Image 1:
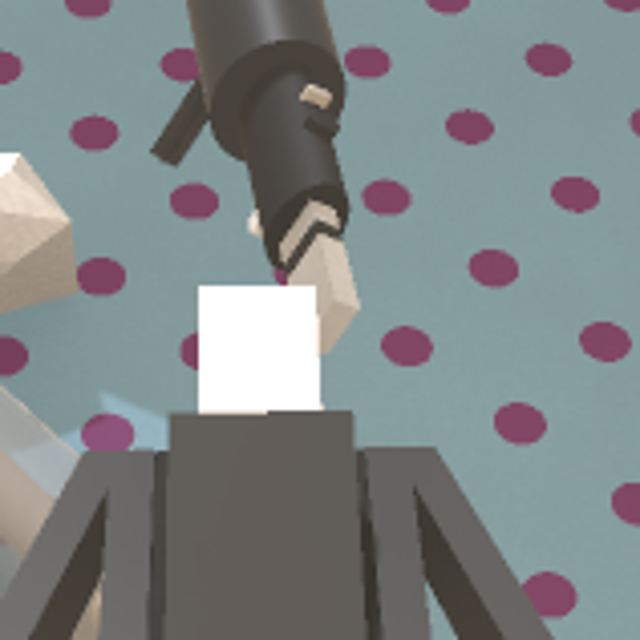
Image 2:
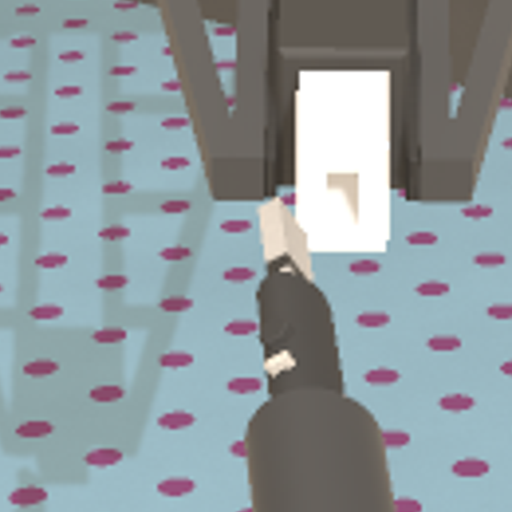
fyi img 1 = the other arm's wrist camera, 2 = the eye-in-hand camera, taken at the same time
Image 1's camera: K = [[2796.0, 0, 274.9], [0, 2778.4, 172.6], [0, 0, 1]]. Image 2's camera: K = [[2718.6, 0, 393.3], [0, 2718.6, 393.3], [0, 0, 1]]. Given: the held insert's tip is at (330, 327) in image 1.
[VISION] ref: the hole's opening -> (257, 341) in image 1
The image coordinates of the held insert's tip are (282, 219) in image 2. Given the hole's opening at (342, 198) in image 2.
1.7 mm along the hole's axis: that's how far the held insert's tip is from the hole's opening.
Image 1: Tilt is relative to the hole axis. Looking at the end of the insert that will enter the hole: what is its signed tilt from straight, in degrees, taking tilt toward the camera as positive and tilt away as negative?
5°

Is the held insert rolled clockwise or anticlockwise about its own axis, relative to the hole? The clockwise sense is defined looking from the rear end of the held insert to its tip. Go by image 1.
anticlockwise

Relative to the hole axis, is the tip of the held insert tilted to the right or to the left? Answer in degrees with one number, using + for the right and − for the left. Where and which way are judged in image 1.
6

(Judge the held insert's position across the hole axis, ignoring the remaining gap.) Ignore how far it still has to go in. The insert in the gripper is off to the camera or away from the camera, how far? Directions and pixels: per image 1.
Away from the camera, 1 mm.
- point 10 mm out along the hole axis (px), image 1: (255, 221)
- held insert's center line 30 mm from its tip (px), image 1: (263, 44)
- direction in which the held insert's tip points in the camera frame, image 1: [0.12, 0.55, -0.82]
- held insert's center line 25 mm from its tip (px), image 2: (318, 467)
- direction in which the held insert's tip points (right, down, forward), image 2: [-0.12, -0.64, 0.76]
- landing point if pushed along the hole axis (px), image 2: (282, 205)
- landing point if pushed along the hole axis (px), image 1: (332, 349)

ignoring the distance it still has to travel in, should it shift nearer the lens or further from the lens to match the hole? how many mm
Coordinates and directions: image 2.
nearer the lens, 1 mm

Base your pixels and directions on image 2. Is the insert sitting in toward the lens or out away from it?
out
